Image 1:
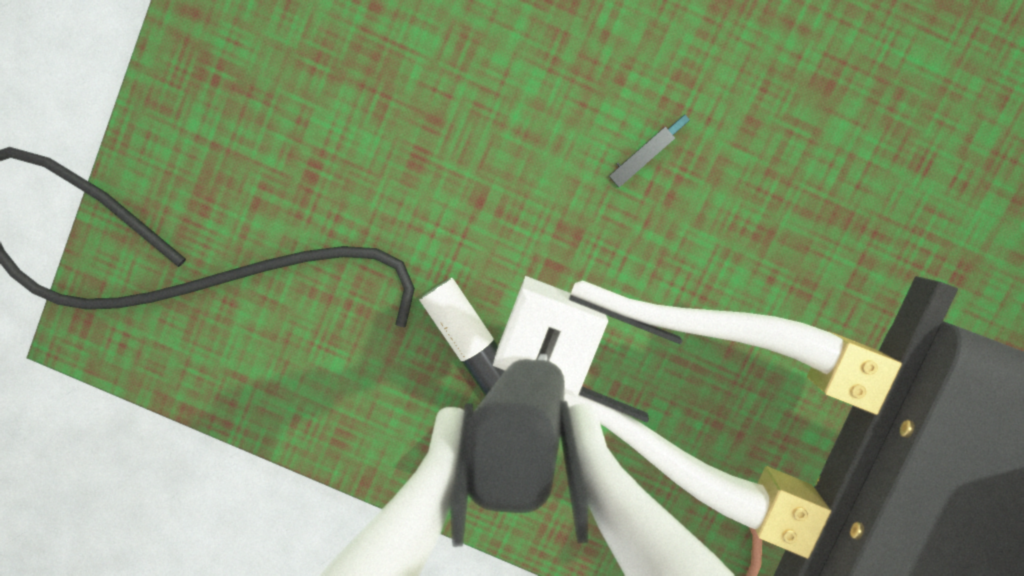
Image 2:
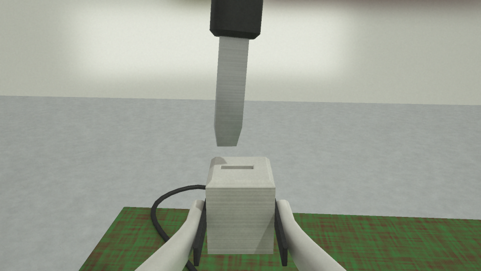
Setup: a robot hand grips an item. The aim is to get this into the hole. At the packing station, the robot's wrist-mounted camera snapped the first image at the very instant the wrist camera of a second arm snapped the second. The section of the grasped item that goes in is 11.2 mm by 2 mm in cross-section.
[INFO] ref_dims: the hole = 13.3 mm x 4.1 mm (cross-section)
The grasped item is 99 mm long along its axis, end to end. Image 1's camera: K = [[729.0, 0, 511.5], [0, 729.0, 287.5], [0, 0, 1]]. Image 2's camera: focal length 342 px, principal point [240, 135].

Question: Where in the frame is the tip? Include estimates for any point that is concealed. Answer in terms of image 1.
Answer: [544, 369]
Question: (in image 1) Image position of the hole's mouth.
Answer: [547, 348]
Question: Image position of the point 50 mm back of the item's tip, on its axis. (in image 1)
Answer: [531, 402]
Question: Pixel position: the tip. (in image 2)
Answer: [226, 146]
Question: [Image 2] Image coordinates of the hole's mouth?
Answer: [237, 166]
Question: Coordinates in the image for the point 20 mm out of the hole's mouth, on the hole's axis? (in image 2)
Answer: [236, 120]
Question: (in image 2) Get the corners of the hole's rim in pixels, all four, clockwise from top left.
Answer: [221, 164], [252, 164], [253, 168], [220, 168]
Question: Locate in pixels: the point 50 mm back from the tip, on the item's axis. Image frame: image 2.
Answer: [236, 16]
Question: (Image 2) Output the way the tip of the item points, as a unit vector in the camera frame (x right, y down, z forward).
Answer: [-0.08, 0.97, 0.22]
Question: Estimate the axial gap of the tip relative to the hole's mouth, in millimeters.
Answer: 9.4 mm
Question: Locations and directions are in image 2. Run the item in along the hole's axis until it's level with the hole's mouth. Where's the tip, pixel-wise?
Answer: [226, 167]
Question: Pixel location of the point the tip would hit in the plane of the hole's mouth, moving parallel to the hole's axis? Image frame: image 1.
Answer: [544, 361]
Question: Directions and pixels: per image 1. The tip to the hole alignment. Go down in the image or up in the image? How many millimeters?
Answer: Up, 4.2 mm
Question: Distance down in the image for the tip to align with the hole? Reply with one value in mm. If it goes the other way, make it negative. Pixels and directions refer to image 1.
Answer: -4.2
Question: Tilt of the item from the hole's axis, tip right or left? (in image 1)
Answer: Right
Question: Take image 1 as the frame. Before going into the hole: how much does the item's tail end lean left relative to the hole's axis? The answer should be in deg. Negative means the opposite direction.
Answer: 3.2
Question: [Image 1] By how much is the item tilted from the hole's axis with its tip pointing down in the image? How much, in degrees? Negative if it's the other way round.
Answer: 6.0
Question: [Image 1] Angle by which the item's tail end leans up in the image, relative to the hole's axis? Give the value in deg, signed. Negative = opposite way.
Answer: 6.0
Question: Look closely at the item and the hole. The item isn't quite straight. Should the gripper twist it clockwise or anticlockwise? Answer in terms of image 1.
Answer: clockwise
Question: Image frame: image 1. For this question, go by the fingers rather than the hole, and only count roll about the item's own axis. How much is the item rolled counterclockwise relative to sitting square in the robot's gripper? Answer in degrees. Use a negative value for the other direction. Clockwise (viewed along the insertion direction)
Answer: -4.0
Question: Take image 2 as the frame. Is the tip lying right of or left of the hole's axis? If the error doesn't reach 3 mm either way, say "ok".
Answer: Left
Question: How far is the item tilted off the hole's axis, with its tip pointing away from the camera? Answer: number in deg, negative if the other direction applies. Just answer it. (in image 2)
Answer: -5.1
